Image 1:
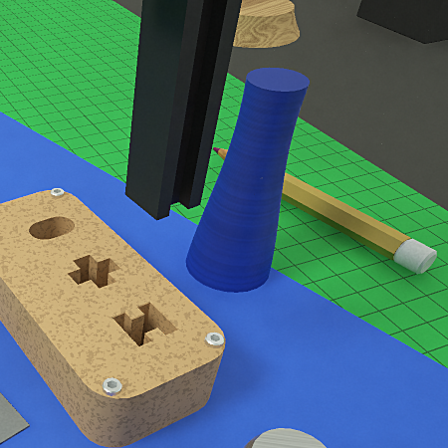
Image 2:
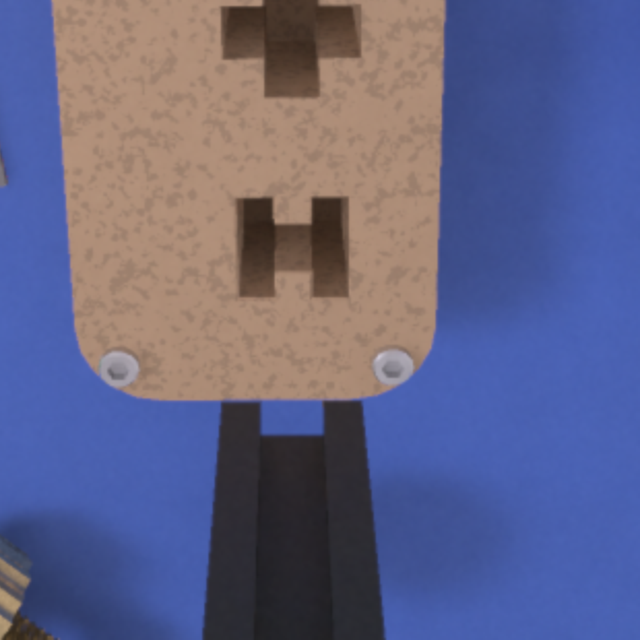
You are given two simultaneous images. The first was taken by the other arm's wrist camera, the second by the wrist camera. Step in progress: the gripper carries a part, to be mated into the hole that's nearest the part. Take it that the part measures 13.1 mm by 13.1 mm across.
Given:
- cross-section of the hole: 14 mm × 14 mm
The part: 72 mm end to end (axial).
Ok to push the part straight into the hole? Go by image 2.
Yes. It's lined up and straight, so slide it straight in.

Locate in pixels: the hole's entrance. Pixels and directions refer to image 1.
[145, 322]

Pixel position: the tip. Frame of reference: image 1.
[161, 202]

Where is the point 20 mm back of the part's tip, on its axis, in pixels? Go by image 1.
[173, 122]

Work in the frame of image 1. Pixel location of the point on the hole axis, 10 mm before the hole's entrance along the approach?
[148, 297]

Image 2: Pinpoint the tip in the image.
[292, 455]

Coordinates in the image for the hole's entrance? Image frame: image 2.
[293, 249]

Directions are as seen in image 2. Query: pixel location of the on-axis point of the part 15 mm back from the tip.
[293, 568]

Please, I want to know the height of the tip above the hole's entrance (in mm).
41.1

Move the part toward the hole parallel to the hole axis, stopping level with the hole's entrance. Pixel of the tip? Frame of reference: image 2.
[289, 249]

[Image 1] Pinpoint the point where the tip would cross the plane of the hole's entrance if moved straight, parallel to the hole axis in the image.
[143, 323]

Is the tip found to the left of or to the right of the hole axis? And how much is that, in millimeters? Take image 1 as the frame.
0.3 mm left
